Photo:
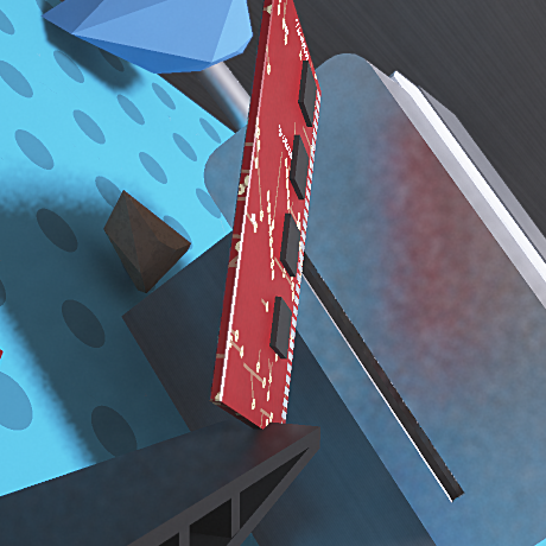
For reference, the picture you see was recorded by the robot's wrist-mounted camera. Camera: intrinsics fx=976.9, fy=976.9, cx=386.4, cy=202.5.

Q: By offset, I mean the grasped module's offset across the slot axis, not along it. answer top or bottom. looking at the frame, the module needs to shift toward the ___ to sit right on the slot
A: bottom
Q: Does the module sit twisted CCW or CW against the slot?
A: It sits twisted 37° CW.
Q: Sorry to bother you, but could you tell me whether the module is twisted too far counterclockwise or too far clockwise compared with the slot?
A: Clockwise
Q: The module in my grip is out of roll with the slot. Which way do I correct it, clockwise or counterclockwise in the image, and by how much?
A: Counterclockwise, by 37°.
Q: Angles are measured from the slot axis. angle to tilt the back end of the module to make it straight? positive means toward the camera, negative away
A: -12°
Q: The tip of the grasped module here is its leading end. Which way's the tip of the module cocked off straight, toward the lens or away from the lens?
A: Away
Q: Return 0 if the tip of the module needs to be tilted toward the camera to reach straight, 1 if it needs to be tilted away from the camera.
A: 0
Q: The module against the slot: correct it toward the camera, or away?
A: toward the camera
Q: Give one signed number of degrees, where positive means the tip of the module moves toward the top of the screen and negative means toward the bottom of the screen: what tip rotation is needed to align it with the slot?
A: 15
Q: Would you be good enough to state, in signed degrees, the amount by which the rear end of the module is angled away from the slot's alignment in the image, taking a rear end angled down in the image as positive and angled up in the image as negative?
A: -15°
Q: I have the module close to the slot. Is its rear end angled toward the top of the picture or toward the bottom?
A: Top
